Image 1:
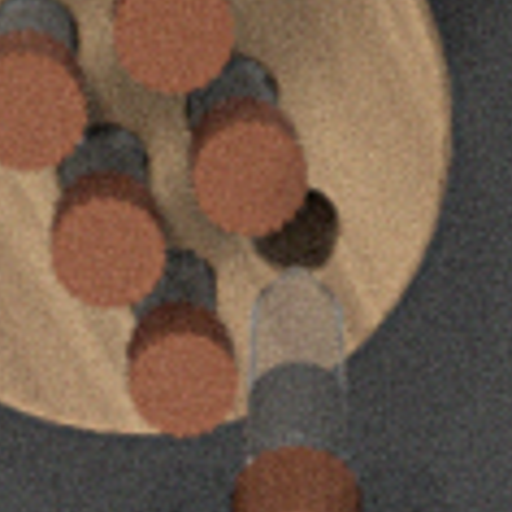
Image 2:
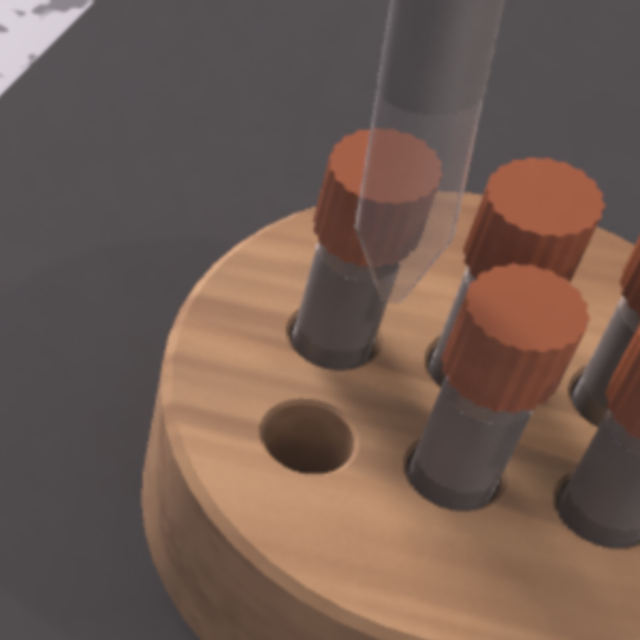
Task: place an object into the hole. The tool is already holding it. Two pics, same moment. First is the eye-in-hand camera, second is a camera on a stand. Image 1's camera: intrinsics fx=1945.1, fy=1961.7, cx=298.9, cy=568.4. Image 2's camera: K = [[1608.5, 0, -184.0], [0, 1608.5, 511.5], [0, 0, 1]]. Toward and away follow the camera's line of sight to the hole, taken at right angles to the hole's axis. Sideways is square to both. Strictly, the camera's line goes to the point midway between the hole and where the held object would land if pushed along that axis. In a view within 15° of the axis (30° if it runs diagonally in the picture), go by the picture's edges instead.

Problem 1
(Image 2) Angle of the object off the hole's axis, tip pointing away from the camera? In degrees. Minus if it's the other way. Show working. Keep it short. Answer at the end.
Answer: If it were straight, the object would be seen about 45° from end-on
It's seen about 54° from end-on
Its rear end leans 54 - 45 = 9° away from the camera, so its tip points towards the camera
Answer: -9
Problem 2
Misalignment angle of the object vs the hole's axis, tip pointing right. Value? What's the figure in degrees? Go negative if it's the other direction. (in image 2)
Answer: 6
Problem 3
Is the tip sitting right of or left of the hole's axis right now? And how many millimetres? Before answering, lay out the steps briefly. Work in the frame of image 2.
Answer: Tip at [392, 297], hole at [309, 436]
Gap along the axis ≈ 26.6 mm
Pushed straight in, it lands at [343, 439]
Its miss has a component of 33.9 px right
Scale that way ≈ 8.13 px/mm
Offset = 33.9 / 8.13 = 4.2 mm
Answer: 4.2 mm right
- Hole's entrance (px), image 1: [297, 228]
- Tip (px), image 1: [296, 276]
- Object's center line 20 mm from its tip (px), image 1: [296, 370]
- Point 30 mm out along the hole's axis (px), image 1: [322, 314]
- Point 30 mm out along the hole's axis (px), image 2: [359, 273]
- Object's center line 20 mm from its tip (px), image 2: [420, 144]
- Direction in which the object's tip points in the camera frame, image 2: [0.10, 0.71, 0.69]
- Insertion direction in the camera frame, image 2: [0.06, 0.58, 0.82]
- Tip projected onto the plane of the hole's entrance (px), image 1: [276, 203]
